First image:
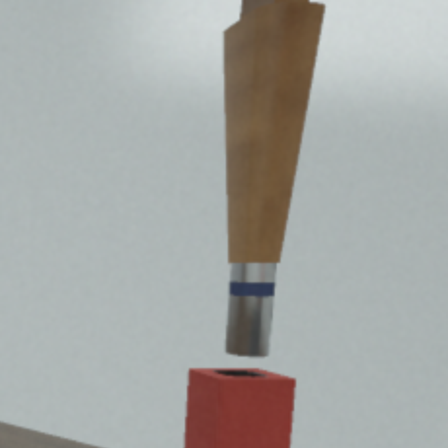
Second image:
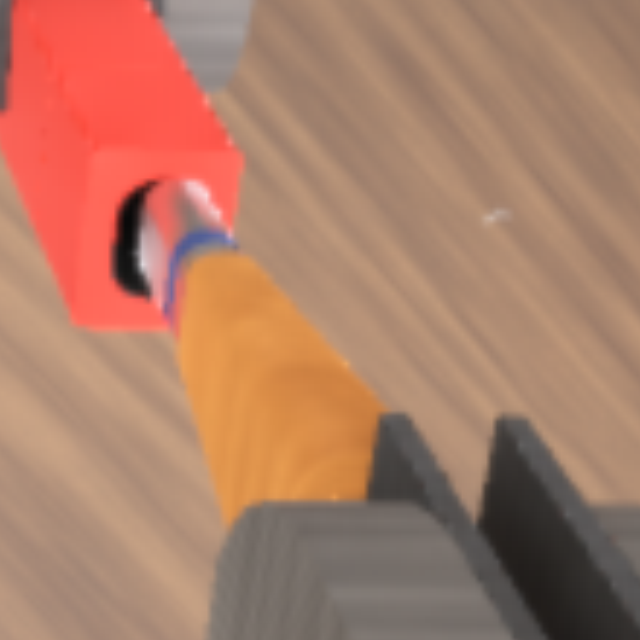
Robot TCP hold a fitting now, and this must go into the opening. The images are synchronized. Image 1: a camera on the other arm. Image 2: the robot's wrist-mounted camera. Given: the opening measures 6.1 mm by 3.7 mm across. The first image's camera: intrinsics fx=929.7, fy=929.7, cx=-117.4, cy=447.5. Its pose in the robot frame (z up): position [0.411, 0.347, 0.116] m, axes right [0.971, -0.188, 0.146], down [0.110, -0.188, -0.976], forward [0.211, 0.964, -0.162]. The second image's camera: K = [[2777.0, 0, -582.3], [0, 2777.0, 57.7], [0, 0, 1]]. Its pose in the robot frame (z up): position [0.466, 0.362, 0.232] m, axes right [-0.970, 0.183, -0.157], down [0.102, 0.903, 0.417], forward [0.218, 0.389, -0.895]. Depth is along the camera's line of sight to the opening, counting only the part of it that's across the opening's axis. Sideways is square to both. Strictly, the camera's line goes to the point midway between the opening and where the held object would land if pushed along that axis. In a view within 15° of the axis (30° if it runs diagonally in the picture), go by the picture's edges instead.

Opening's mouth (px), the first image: [239, 373]
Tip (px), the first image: [246, 354]
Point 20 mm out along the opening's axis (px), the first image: [256, 151]
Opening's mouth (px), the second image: [156, 240]
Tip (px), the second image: [172, 228]
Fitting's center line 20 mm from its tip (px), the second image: [294, 460]
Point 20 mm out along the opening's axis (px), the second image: [272, 469]
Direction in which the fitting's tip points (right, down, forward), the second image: [0.01, -0.40, 0.92]
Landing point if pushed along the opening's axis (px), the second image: [162, 209]
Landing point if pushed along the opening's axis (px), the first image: [245, 375]

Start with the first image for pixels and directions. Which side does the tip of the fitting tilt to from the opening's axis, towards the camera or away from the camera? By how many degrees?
0°

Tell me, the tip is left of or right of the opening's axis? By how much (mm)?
Right, 0.5 mm

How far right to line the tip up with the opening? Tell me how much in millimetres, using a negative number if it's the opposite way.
-0.5

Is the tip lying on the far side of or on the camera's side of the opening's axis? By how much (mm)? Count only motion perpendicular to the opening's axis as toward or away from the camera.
Camera's side, 1.5 mm

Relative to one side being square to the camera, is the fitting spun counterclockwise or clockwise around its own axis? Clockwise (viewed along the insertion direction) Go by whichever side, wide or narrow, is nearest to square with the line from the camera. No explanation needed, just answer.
Counterclockwise

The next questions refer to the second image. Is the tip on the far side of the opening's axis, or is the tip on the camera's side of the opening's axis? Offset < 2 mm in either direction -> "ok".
ok
